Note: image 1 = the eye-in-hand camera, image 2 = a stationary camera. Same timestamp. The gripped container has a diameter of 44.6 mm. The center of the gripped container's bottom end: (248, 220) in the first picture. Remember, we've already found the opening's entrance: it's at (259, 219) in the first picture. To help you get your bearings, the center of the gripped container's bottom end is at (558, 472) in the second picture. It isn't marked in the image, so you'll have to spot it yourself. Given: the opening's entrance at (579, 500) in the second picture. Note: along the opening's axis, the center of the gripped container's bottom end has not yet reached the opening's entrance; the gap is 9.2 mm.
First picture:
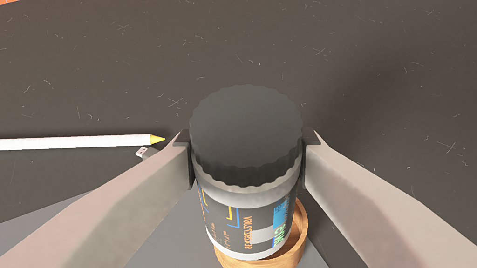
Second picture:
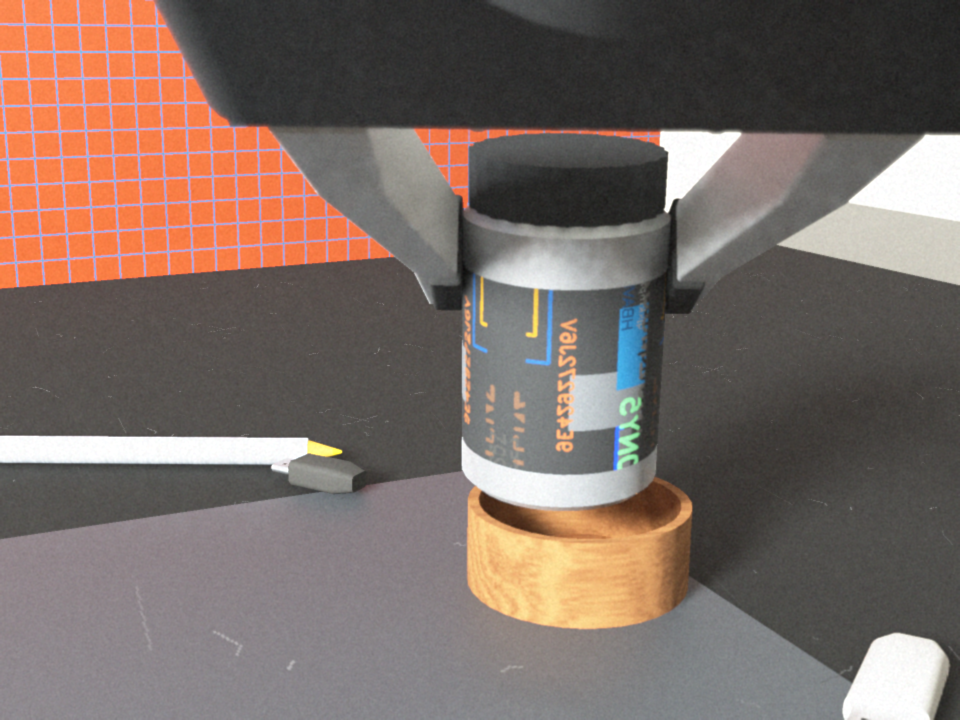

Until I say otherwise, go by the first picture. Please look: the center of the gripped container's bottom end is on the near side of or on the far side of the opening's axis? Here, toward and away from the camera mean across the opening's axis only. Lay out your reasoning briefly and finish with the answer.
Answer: The first picture: lower end at (248, 220), opening at (259, 219)
The second picture: lower end at (558, 472), opening at (579, 500)
Let g be the gap along the axis, d the offset away from the first picture's camera, and s the offset to the right in the first picture
s ≈ -5.5 mm
In the first picture it looks -0.5 mm out along the axis: 0.55 g + 0.83 d + 0.02 s = -0.5
In the second picture it looks 6.2 mm out along the axis: 0.94 g + 0.35 d + 0.02 s = 6.2
Solving: g = 9.1 mm, d = -6.5 mm
Final answer: Near side
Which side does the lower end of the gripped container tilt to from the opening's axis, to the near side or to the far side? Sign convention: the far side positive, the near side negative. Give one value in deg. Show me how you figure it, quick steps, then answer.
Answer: Lower end at (248, 220)
50 mm back along its center line: (246, 162)
If it were straight, that would be at (247, 154)
The difference has a component of 7.3 px to the near side
At about 1.74 px/mm, that's 7.3 / 1.74 = 4.2 mm
Its top leans asin(4.2 / 50) = 5° that way, so its lower end points to the far side
Final answer: +5
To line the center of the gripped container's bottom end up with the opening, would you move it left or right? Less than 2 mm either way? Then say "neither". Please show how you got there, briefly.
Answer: Lower end at (248, 220), opening at (259, 219)
Gap along the axis ≈ 9.2 mm
Pushed straight in, it lands at (248, 230)
Its miss has a component of 10.2 px left
Scale that way ≈ 1.85 px/mm
Offset = 10.2 / 1.85 = 5.5 mm
Final answer: Right
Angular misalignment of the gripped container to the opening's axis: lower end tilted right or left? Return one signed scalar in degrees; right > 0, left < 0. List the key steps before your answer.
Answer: Lower end at (248, 220)
50 mm back along its center line: (246, 162)
If it were straight, that would be at (247, 154)
The difference has a component of 0.0 px right
At about 2.36 px/mm, that's 0.0 / 2.36 = 0.0 mm
Its top leans asin(0.0 / 50) = 0° that way
Final answer: 0
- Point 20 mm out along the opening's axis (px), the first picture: (259, 197)
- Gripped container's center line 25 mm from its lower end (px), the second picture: (561, 370)
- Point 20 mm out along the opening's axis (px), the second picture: (582, 419)
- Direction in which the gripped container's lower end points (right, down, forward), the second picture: [-0.01, 0.94, 0.33]
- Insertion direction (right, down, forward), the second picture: [-0.01, 0.97, 0.25]
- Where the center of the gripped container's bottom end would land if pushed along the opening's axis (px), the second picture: (557, 509)
